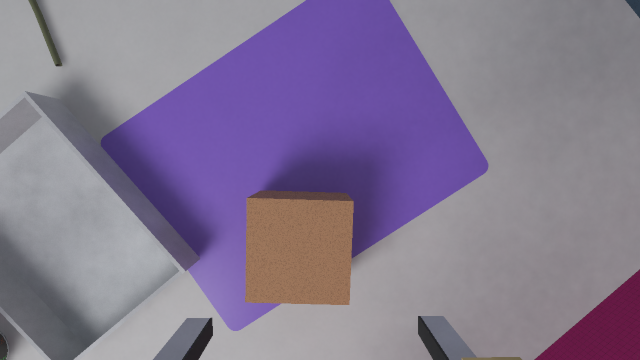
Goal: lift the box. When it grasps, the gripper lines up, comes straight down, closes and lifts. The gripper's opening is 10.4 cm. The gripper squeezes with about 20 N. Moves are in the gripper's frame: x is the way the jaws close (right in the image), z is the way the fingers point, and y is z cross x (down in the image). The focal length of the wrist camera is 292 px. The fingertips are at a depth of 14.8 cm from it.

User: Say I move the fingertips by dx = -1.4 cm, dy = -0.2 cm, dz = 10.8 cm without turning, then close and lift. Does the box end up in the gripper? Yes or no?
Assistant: Yes

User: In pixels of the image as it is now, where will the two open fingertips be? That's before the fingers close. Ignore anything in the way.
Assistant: (239, 253) and (359, 253)

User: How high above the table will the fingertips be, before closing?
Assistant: 5.6 cm
